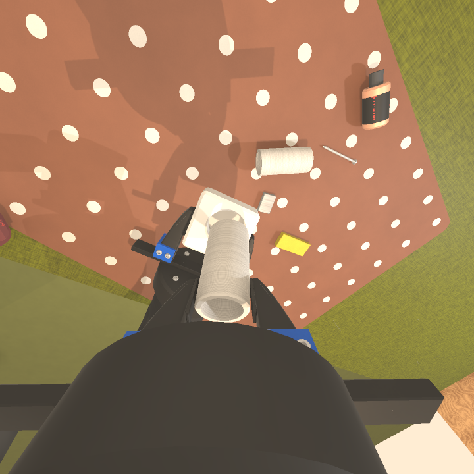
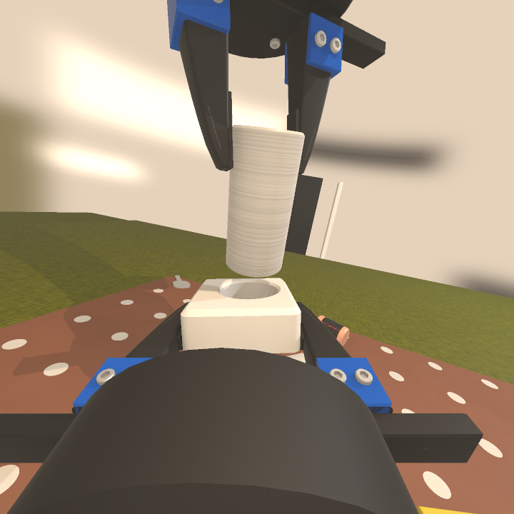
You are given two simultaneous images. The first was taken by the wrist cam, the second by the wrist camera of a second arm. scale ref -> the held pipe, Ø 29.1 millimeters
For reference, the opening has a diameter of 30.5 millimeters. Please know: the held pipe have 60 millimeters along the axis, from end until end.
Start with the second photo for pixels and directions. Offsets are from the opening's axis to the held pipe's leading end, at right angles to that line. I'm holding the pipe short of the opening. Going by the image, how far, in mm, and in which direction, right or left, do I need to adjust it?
2.7 mm, left
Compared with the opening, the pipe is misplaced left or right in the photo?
Right
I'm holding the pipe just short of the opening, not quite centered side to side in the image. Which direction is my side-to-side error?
Rightward.
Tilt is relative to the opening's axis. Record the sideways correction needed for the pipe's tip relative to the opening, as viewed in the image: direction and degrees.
Right, 6°
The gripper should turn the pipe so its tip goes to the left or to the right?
So the tip goes to the right.
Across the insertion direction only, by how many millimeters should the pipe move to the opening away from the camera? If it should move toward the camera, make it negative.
-1.7 mm
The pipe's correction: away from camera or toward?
Toward the camera.
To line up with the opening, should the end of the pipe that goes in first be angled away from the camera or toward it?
toward
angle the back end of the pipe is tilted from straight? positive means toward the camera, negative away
+18°
